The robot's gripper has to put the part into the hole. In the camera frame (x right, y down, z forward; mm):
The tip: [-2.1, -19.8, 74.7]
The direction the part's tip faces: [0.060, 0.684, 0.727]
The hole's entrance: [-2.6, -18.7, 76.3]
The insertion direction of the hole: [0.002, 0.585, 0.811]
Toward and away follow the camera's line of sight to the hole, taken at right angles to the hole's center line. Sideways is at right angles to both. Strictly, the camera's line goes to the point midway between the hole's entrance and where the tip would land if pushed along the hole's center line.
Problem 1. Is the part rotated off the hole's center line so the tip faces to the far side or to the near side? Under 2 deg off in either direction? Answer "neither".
near side
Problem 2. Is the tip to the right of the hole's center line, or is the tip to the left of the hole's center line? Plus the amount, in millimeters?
0 mm
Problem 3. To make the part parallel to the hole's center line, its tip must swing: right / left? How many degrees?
3 deg left
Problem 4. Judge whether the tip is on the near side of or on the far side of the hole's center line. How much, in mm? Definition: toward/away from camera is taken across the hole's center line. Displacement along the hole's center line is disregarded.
0 mm
